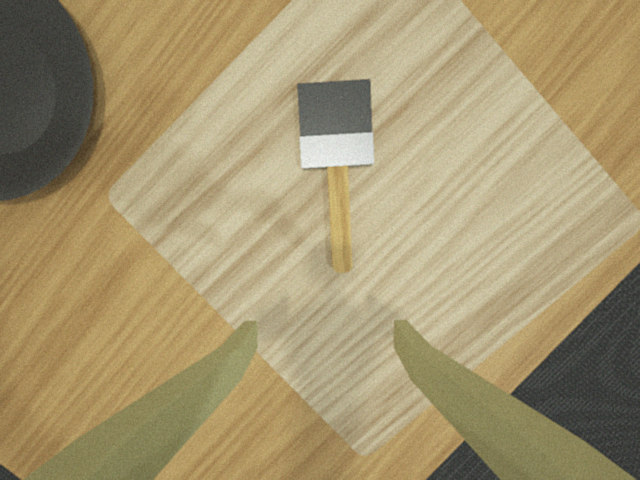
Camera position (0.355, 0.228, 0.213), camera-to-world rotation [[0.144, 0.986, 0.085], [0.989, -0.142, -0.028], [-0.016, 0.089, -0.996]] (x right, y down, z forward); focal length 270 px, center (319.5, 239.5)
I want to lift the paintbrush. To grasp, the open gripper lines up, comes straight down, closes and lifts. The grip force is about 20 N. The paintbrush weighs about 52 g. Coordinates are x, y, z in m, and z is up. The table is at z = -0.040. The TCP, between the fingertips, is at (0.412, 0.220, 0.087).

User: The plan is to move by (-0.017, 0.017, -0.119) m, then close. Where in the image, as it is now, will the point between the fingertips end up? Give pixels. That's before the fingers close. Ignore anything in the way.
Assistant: (340, 257)

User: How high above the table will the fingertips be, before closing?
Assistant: 0.008 m

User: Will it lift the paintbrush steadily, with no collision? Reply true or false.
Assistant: true

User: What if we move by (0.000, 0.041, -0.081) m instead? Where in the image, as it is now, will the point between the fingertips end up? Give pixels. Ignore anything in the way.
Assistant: (376, 282)

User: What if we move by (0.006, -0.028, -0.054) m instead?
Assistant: (286, 313)
